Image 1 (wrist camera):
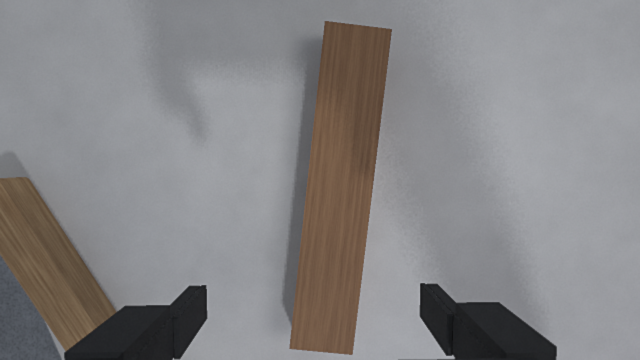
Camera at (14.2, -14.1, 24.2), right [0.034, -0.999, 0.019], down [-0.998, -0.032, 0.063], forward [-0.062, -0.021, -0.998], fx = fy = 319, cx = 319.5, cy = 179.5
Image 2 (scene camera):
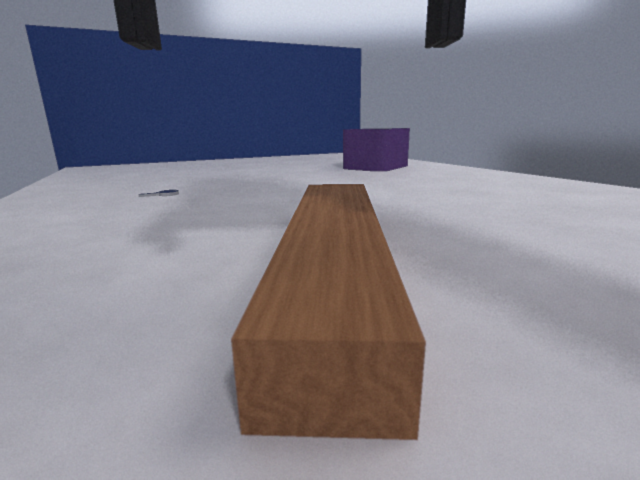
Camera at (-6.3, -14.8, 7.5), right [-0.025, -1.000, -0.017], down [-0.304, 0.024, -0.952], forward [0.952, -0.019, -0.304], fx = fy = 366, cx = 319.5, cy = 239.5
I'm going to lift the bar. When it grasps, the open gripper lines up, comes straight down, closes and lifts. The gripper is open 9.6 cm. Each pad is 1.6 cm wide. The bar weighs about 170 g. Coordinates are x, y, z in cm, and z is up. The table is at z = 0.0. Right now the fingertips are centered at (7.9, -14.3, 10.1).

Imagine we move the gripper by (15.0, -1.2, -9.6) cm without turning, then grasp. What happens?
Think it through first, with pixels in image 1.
Open fingertips: (271, 40) and (403, 41)
Their height above the table: 0.5 cm
Way in: clear.
The fingers overlap it by 2.3 cm from their tips.
Width at the pads: 4.4 cm
Once gripped, the pads press on it head-on.
Weight: about 170 g
Center of mass: (337, 191), 10.9 cm horizontally from the middle of where it's gripped
The pads can hold that.
Answer: It's held firmly, and lifts cleanly.
